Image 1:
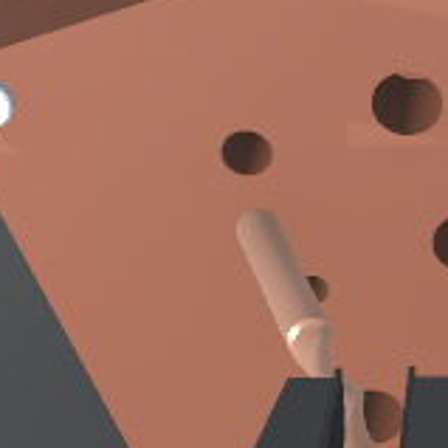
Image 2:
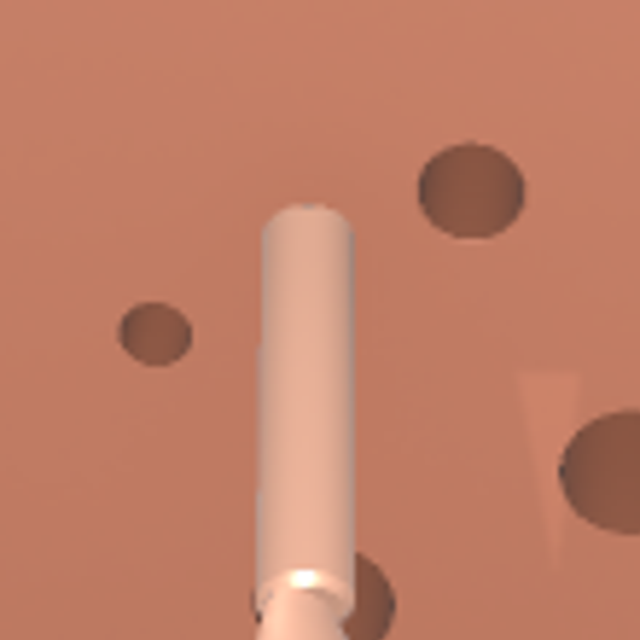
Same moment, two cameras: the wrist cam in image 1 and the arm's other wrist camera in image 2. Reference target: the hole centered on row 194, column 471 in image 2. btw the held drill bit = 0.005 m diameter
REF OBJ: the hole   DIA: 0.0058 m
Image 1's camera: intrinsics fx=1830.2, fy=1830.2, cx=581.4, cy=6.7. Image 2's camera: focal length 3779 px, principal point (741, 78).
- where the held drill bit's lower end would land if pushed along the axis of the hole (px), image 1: (257, 221)
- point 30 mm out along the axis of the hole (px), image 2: (443, 475)
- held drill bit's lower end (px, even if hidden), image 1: (256, 225)
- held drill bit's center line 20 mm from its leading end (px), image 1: (298, 313)
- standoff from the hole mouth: 0.9 mm
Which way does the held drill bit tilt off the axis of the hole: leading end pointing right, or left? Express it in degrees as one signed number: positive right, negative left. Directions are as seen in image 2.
-6
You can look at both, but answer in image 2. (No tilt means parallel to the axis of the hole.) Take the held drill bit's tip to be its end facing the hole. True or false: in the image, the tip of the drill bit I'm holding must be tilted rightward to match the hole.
True
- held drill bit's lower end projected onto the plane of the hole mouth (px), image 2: (309, 222)
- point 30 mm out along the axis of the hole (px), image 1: (202, 299)
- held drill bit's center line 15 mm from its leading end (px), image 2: (306, 443)
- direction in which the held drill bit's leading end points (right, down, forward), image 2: [-0.07, -0.71, 0.70]
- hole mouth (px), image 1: (247, 153)
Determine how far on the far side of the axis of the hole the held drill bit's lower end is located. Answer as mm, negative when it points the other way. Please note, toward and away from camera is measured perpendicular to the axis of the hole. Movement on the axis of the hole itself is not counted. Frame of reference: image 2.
+3.1
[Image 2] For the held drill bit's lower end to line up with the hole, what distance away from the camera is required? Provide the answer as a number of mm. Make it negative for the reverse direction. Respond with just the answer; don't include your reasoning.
-3.1
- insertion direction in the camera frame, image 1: [-0.02, -0.42, 0.91]
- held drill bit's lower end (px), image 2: (308, 229)
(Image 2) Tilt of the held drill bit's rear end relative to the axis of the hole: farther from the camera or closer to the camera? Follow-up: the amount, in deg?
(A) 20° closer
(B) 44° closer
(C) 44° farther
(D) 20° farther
D
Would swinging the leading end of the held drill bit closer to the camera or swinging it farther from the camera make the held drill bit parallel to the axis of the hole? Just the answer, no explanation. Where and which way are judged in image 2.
farther
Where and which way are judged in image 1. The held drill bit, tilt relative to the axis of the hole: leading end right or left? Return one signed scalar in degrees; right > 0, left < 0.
-20
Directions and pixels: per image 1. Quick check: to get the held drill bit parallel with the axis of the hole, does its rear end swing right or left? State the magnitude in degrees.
20° left
